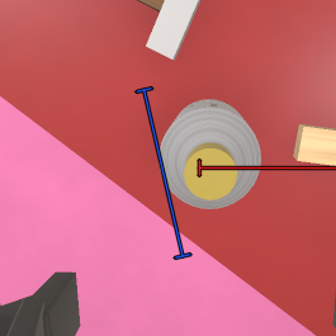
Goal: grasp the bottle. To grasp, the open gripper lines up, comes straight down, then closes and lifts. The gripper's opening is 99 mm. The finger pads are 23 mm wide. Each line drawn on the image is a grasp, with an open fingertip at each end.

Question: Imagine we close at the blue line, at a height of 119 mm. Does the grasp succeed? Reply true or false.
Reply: false
